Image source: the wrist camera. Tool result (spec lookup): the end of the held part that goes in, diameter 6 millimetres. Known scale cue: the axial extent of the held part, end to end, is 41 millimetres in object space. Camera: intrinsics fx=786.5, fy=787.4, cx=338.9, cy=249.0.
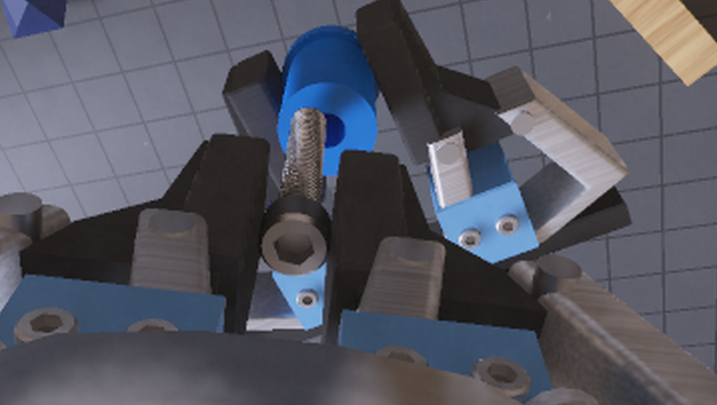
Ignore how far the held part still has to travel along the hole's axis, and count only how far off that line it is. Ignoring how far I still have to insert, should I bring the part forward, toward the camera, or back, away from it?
I should bring it back.
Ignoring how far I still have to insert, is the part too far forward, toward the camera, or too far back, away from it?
It's too far forward.
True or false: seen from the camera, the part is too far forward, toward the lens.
True
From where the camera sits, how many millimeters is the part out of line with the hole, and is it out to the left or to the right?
3 mm, to the left
